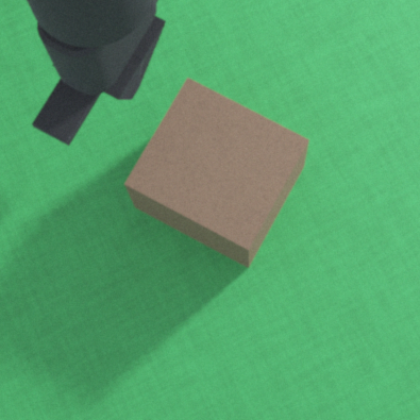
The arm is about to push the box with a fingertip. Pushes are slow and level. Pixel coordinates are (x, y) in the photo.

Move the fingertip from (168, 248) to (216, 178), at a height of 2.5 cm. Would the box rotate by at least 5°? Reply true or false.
false
